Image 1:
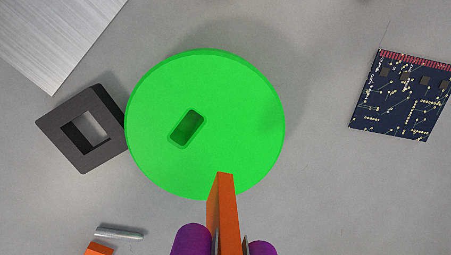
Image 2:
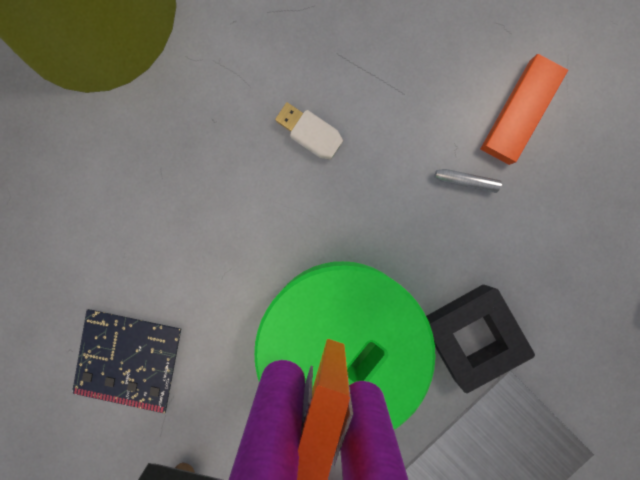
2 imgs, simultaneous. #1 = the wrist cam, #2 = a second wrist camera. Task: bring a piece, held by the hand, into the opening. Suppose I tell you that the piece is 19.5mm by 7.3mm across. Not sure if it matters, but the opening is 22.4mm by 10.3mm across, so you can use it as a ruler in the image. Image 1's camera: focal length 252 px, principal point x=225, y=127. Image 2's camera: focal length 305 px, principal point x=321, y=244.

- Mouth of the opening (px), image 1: x=186, y=129
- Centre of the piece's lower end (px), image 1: x=219, y=188
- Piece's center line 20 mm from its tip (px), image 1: x=221, y=225
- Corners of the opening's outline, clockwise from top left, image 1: x=190, y=108, x=205, y=119, x=182, y=148, x=167, y=138
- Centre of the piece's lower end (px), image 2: x=328, y=366
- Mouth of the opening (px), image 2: x=365, y=364
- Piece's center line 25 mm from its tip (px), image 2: x=326, y=387
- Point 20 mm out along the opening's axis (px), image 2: x=370, y=384
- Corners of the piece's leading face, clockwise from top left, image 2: x=327, y=338, x=345, y=344, x=330, y=394, x=312, y=388
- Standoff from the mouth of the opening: 36.8 mm
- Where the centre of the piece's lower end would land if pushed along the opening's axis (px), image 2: x=329, y=334
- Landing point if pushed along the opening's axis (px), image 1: x=219, y=152
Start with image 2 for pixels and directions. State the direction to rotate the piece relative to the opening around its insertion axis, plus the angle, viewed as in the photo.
clockwise, 22°
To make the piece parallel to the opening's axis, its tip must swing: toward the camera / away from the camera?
Toward
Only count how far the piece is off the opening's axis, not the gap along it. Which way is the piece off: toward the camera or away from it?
Toward the camera, 17.7 mm.
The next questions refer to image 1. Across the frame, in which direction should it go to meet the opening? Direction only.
left
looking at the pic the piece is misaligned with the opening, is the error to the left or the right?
to the right
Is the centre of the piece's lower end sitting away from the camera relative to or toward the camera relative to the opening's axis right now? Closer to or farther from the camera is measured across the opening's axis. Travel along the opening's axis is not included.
Away
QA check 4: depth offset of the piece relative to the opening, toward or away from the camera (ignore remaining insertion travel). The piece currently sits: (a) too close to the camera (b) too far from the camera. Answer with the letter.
b
